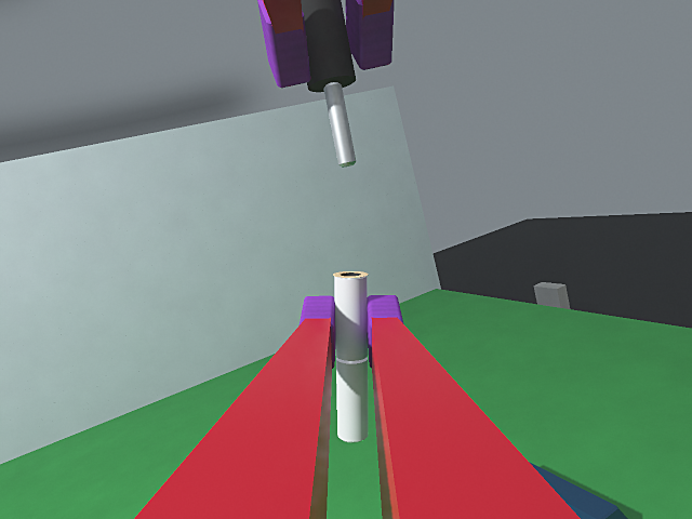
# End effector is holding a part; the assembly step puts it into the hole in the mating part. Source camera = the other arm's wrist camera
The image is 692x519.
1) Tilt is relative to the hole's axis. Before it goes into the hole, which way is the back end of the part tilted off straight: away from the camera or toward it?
The back end is tilted 5° away from the camera.
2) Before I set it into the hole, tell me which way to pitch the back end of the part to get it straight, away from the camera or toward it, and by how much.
Toward the camera by 5°
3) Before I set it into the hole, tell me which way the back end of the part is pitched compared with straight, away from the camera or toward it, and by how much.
Away from the camera by 5°
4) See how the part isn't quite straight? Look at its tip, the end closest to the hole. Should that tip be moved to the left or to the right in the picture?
Left
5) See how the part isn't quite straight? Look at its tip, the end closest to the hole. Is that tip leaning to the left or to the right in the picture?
Right
